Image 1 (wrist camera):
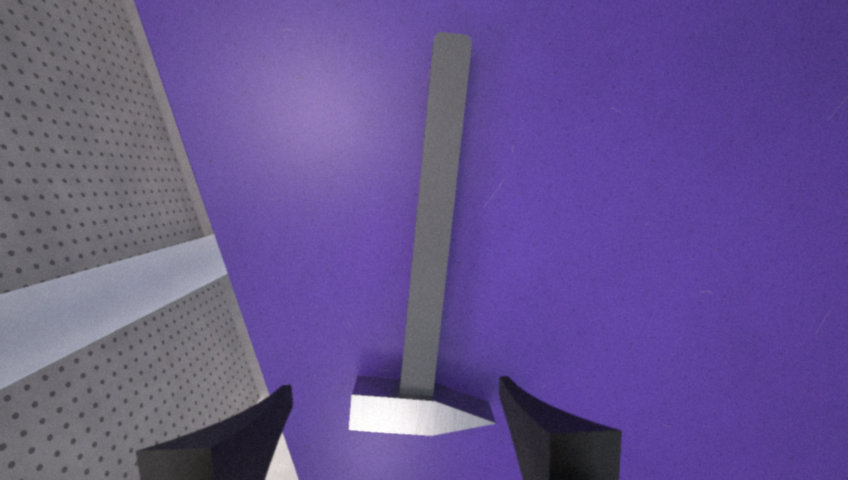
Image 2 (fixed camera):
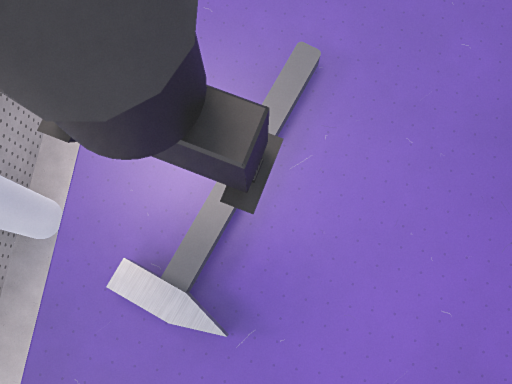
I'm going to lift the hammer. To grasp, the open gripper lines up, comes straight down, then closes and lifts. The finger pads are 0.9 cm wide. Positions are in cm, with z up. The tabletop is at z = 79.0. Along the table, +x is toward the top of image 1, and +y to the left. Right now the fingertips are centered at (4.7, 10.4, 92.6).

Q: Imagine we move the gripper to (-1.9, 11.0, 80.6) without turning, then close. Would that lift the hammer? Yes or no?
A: Yes

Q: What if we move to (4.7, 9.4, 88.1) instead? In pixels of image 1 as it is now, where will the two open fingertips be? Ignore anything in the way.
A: (340, 345) and (499, 339)

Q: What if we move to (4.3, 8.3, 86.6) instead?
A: (366, 341) and (513, 335)
